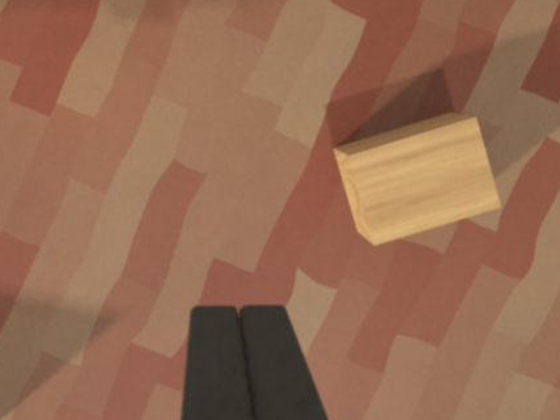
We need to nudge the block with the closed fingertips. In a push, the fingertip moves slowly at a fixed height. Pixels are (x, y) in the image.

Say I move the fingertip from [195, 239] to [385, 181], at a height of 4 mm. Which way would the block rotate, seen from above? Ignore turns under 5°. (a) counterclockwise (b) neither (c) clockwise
b
